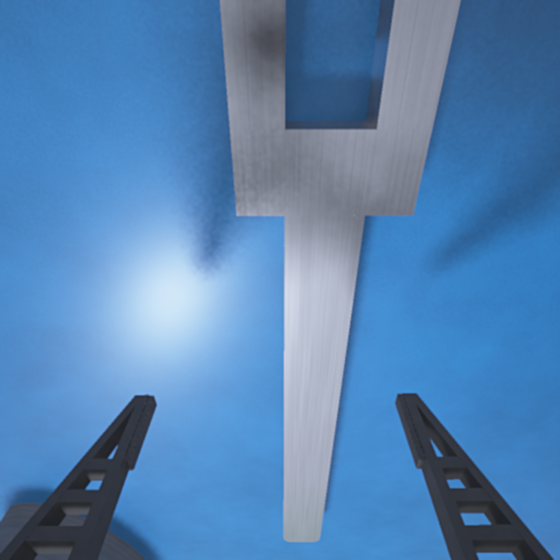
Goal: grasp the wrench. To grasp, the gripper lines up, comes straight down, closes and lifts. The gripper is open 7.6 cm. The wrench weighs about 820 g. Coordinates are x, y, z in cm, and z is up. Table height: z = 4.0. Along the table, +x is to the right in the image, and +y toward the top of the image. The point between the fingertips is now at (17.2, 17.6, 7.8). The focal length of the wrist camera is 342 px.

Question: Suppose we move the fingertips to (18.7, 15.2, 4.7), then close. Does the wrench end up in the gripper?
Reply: Yes

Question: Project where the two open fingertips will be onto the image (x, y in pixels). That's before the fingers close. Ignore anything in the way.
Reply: (223, 376) and (399, 375)

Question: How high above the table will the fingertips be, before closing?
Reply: 0.7 cm

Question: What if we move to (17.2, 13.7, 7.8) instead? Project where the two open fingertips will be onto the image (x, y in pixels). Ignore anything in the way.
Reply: (176, 466) and (376, 465)

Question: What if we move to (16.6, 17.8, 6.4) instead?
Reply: (149, 363) and (368, 361)
